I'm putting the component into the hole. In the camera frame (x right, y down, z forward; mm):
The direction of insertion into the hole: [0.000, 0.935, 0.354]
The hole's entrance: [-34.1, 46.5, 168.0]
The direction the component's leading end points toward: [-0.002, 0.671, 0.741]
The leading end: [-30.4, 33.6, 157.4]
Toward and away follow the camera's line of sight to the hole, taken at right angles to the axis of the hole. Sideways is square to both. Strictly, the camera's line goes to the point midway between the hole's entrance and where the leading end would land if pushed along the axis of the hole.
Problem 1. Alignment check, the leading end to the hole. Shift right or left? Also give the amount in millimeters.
Left, 2.4 mm
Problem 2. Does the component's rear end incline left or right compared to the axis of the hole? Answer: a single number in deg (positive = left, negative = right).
6
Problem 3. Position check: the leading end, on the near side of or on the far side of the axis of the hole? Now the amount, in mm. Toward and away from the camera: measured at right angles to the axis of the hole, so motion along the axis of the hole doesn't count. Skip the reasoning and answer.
Near side, 6.0 mm
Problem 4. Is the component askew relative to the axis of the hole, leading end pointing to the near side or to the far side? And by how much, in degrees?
Far side, 27°
